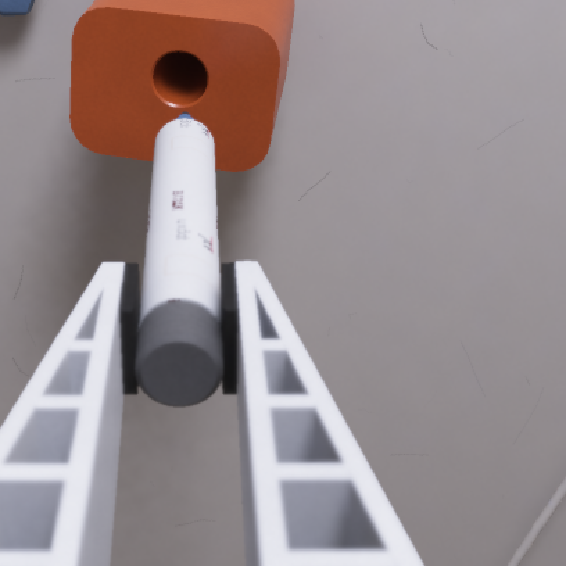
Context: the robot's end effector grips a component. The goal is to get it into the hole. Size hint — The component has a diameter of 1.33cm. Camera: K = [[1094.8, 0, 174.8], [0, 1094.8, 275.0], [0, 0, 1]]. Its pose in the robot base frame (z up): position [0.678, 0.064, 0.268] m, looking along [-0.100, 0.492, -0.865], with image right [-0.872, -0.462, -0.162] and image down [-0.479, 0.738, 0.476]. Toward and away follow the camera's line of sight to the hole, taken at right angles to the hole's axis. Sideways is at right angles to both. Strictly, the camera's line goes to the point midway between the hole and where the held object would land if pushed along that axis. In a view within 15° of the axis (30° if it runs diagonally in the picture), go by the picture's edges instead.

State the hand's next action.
Tilt the component's back end 7 degrees to the left and 4 degrees further from the camera, pivoting on its leading end. Shift the component 4.7 mm to the left and 3.4 mm nearer to the camera. Then push it straight in.
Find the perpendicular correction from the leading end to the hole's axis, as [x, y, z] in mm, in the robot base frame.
[5.0, -3.1, 0.0]
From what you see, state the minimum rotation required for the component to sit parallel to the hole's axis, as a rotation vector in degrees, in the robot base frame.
[-5, 7, 0]
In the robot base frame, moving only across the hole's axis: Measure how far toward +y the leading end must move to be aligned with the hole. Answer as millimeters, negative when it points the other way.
-3.1
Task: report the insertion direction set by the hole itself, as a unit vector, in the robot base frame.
[0.00, 0.00, -1.00]
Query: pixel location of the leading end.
(185, 114)
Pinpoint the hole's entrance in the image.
(179, 79)
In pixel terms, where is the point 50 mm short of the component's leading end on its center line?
(183, 199)
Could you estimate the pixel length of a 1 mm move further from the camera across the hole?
3.8
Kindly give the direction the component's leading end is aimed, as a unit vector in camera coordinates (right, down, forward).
[0.02, -0.47, 0.88]
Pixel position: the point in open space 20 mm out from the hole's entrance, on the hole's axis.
(166, 107)
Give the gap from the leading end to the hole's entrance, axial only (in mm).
10.3 mm
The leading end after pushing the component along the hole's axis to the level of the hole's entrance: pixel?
(191, 99)
